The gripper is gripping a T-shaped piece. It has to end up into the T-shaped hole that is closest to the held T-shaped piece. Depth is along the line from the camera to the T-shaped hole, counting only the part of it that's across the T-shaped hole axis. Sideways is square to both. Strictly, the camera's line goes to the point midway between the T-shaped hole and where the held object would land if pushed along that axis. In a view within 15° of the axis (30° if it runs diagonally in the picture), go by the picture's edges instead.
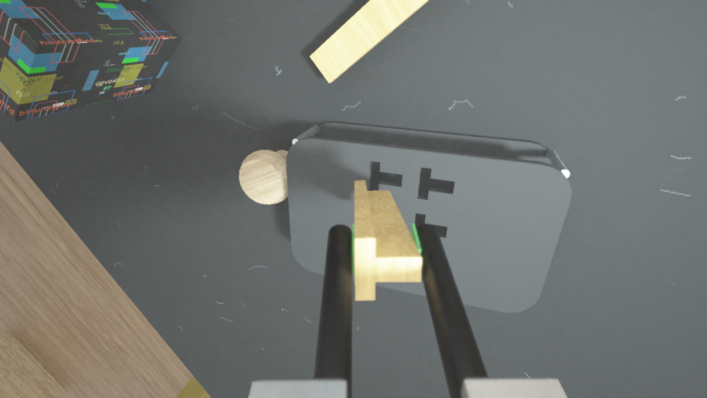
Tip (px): (372, 197)
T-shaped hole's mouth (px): (385, 178)
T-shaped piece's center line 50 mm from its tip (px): (377, 222)
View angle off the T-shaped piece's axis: 13°
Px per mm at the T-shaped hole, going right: 1.7
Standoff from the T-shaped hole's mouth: 14.6 mm
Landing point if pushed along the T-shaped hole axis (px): (377, 187)
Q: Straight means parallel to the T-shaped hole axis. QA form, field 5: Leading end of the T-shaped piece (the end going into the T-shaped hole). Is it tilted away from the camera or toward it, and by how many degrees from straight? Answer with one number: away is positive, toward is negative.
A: 19°
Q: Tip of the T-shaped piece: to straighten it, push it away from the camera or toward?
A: Toward
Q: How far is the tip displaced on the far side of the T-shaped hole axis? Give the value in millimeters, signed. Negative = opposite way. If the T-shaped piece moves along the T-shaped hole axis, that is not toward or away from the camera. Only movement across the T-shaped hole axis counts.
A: +7.3
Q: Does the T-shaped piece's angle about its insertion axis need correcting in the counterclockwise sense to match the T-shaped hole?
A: No.
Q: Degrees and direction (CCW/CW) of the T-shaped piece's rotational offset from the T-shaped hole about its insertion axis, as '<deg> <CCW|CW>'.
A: 4 CCW
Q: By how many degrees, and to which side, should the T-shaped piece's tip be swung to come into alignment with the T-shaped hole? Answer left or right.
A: 9 degrees, right
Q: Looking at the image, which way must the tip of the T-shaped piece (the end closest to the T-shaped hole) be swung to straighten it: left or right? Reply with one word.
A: right
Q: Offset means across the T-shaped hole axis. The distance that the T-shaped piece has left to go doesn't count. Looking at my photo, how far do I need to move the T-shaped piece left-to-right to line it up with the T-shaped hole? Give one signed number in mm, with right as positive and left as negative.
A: +1.7 mm
